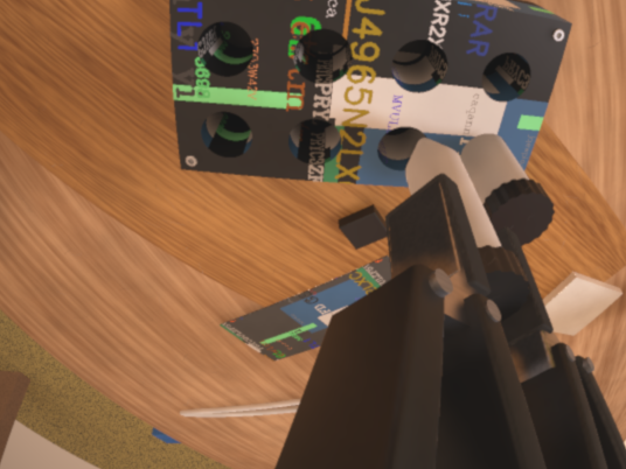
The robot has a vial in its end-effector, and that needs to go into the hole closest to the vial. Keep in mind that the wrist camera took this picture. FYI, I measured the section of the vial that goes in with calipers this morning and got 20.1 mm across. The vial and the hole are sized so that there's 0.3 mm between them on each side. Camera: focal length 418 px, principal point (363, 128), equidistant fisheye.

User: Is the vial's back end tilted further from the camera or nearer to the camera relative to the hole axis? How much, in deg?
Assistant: 0°
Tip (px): (424, 143)
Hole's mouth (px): (403, 149)
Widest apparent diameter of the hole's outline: 52 px
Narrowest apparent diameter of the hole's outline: 43 px
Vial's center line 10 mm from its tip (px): (429, 157)
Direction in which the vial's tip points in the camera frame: [-0.07, -0.48, 0.87]
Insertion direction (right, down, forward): [-0.07, -0.48, 0.87]
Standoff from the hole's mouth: 3.8 mm
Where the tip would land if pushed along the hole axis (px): (422, 138)
